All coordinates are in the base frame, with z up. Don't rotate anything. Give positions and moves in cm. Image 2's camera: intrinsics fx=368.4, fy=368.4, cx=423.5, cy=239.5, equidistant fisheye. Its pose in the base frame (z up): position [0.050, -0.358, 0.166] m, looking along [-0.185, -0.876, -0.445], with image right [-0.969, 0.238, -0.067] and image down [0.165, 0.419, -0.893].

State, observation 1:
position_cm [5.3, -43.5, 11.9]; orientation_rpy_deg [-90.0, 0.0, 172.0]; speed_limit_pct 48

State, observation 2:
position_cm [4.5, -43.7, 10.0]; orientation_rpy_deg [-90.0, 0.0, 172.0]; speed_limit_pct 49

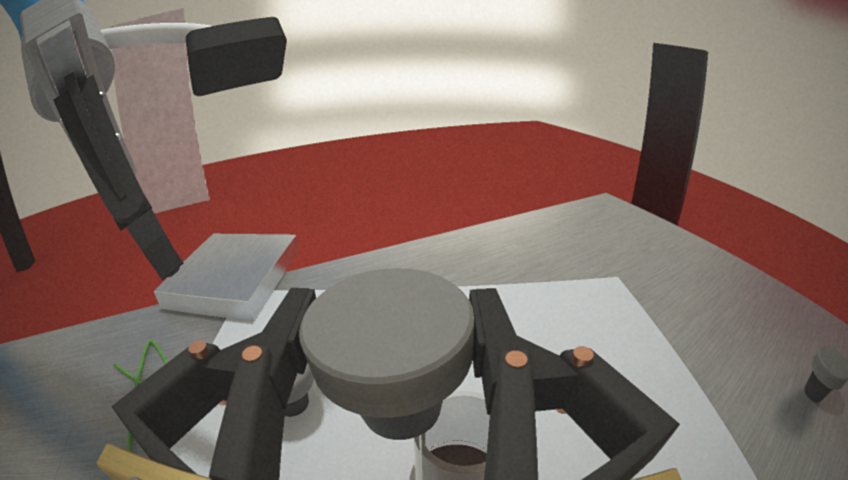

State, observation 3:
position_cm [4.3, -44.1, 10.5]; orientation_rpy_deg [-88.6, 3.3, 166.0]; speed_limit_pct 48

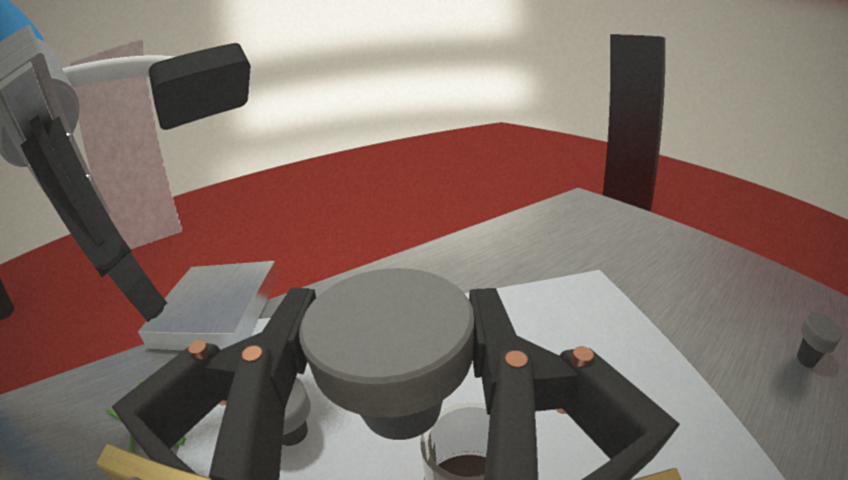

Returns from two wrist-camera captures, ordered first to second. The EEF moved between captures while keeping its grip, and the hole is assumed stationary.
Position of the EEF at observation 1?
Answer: [5.3, -43.5, 11.9]

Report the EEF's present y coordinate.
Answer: -44.1
